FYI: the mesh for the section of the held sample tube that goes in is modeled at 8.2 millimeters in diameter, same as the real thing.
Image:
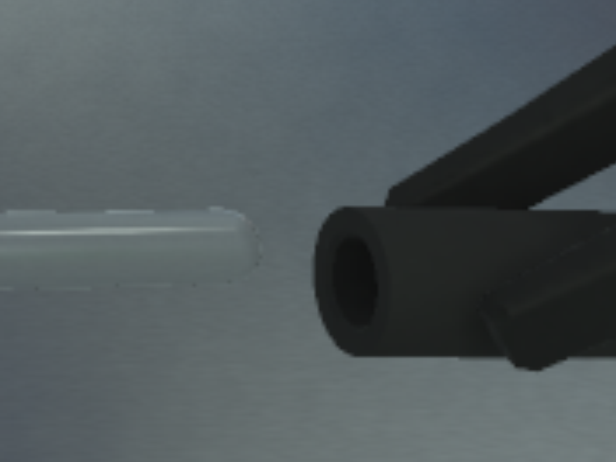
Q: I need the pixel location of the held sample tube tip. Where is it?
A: (257, 246)
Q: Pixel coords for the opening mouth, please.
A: (349, 281)
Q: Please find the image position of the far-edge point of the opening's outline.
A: (327, 280)
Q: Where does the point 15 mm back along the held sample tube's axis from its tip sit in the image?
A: (125, 248)
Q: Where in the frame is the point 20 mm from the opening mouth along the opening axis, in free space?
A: (176, 278)
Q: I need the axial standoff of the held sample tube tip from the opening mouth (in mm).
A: 12
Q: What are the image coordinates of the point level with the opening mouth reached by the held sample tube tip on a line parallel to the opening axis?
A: (359, 247)
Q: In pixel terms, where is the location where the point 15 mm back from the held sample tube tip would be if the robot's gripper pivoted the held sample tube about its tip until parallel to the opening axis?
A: (124, 244)
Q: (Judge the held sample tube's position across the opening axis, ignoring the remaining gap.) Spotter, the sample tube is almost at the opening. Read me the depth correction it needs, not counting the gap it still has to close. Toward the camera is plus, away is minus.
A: -3 mm
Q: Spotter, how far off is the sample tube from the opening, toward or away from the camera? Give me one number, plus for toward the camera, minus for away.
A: +3 mm
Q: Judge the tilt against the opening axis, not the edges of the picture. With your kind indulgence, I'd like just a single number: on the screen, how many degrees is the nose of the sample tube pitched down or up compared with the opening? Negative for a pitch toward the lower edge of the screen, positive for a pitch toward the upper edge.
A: +2°
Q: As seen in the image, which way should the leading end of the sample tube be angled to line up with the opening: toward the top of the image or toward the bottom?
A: bottom
